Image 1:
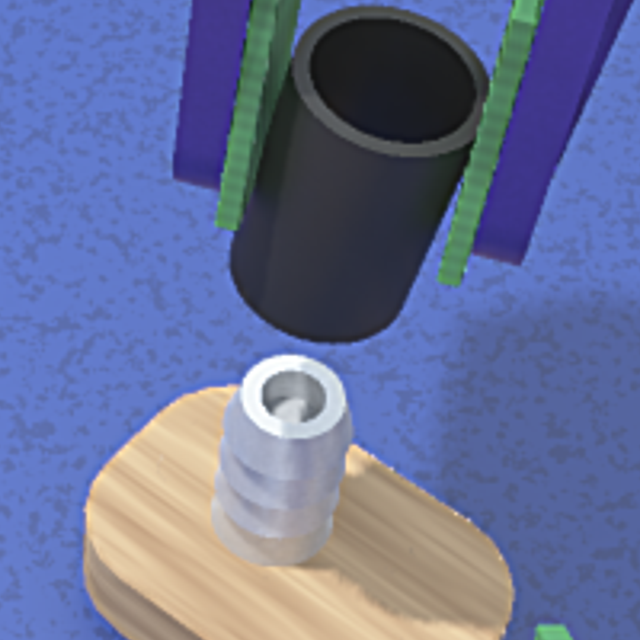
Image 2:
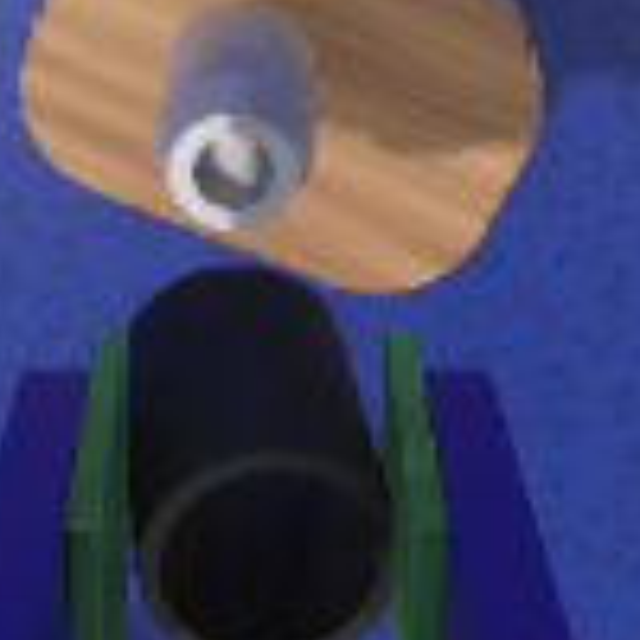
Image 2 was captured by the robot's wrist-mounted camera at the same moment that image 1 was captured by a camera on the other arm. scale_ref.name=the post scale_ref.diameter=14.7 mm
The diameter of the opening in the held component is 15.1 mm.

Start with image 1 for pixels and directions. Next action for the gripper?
Swing the held component's tail end 7 deg left, pivoting on its leading end. Shift the held component 4.2 mm farther from the camera. Then slide it straight on.
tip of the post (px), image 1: [293, 396]
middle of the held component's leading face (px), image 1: [317, 272]
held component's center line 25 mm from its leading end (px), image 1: [386, 96]
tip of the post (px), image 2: [233, 173]
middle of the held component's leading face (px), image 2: [231, 365]
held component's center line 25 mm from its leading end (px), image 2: [267, 547]
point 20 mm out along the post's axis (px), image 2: [226, 281]
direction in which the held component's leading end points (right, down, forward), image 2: [-0.11, -0.42, 0.90]
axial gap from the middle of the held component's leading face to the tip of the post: 26.0 mm
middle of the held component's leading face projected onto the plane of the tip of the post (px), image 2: [239, 215]
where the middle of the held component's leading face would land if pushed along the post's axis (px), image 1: [289, 427]
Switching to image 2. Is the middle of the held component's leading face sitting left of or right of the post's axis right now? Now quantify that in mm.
right, 0.8 mm
